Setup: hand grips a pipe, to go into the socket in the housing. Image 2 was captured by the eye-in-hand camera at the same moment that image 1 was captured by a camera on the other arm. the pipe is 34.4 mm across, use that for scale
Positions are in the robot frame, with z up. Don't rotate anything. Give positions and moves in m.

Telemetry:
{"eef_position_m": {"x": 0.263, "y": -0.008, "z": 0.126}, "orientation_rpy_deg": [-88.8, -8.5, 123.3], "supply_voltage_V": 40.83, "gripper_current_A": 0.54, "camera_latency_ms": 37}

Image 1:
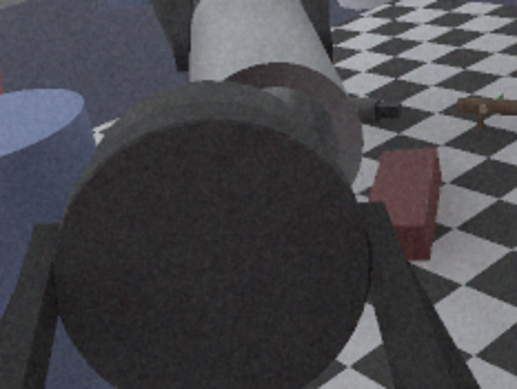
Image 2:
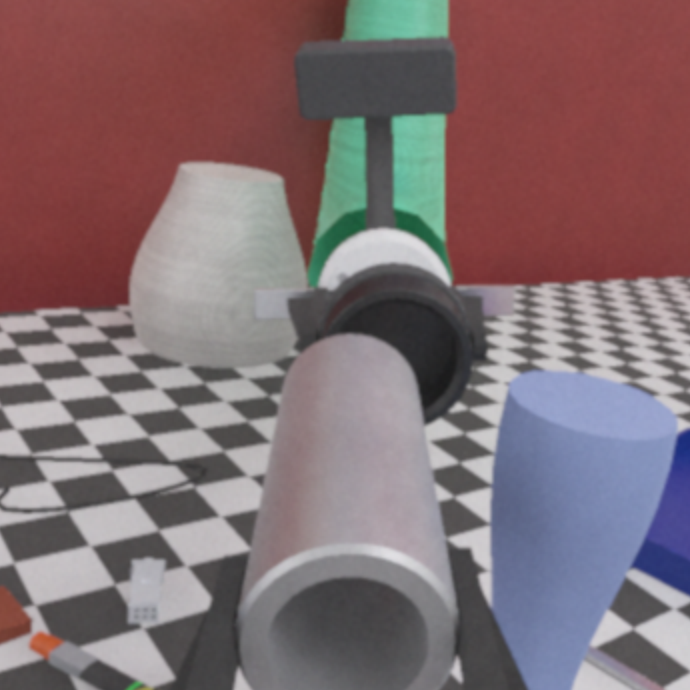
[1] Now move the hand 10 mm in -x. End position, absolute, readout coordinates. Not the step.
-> {"x": 0.253, "y": -0.008, "z": 0.126}
